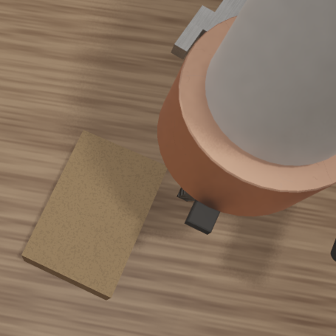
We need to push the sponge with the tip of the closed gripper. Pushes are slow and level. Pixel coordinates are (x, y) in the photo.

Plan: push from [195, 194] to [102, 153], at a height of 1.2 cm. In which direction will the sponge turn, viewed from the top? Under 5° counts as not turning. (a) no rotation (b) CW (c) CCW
c
